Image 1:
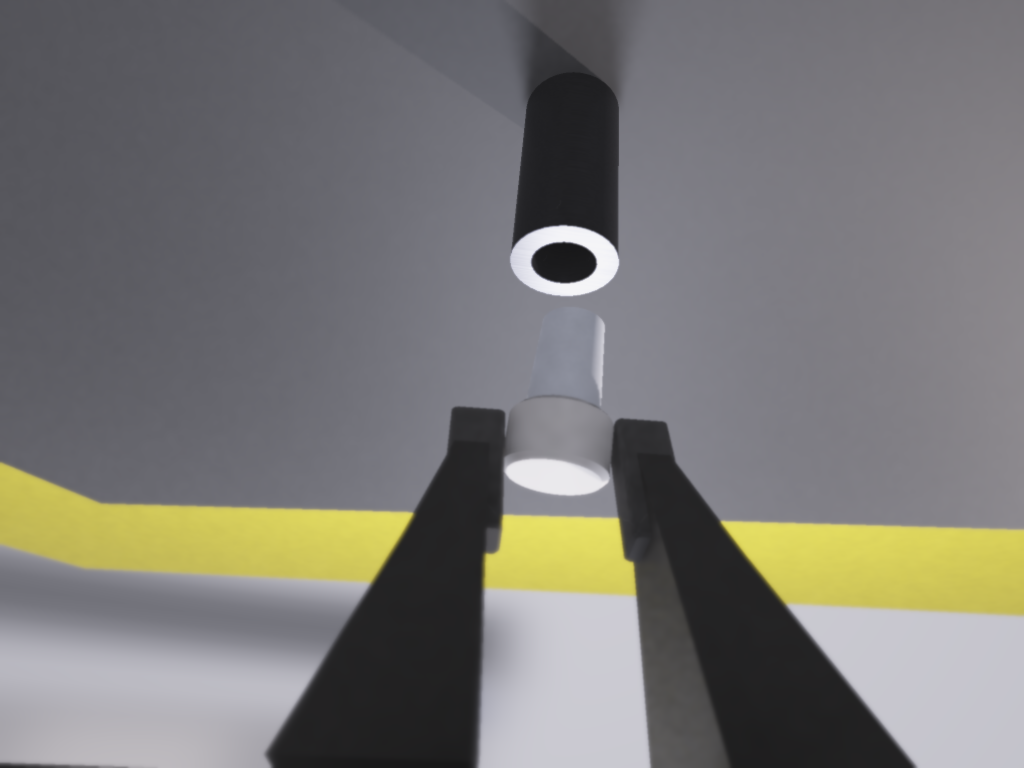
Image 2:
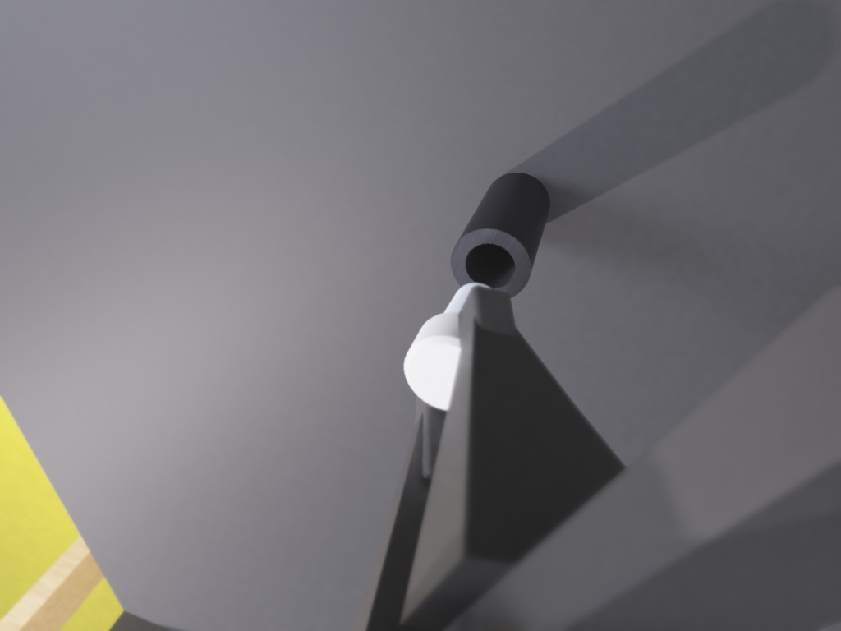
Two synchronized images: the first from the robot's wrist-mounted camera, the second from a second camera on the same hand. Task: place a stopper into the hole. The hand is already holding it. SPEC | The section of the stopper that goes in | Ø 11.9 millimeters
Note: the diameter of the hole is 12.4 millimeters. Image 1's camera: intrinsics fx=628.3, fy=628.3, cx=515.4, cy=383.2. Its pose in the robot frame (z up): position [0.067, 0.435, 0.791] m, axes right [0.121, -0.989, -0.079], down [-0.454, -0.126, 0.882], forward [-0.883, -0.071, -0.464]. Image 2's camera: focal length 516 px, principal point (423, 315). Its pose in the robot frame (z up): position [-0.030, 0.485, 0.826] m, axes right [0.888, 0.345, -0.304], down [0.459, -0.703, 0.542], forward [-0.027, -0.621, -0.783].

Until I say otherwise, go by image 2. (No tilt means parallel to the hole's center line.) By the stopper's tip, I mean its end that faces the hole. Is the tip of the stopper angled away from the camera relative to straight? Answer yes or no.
yes
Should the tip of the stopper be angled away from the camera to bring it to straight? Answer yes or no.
no
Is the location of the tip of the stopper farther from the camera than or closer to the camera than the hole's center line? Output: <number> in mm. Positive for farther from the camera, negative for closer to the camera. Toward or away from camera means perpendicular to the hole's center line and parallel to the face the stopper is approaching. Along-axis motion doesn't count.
2.2
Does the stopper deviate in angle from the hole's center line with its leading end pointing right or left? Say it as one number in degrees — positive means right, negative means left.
-0.2
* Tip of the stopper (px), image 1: (573, 325)
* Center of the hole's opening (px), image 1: (564, 263)
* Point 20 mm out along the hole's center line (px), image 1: (558, 357)
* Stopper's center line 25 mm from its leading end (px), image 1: (556, 459)
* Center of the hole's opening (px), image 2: (489, 266)
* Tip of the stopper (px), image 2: (477, 304)
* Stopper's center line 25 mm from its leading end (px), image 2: (450, 368)
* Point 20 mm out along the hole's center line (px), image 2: (470, 310)
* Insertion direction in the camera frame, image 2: [0.30, -0.54, 0.78]
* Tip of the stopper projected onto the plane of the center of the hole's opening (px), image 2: (489, 274)
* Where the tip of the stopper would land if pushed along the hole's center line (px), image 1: (576, 261)
